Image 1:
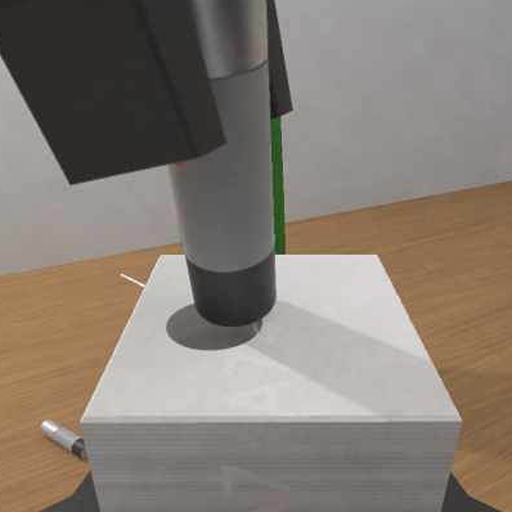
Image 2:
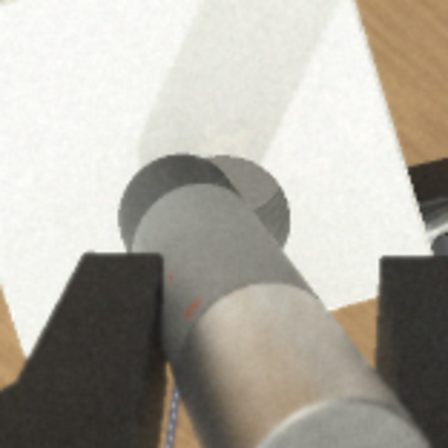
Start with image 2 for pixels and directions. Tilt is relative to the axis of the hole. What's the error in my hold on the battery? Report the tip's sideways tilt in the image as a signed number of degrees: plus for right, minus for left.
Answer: -15°
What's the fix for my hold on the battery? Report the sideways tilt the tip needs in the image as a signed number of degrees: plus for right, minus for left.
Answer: 15°
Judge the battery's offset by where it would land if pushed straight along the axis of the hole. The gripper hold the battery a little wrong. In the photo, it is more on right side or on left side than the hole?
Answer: Left side
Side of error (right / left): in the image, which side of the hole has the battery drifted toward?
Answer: Left
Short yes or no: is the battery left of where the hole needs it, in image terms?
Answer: Yes
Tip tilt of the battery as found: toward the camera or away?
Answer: As found, the tip is tilted 5° away from the camera.
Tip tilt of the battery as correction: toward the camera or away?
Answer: As correction, the tip should be tilted 5° toward the camera.
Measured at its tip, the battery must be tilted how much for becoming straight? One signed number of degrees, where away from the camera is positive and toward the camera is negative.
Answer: -5°
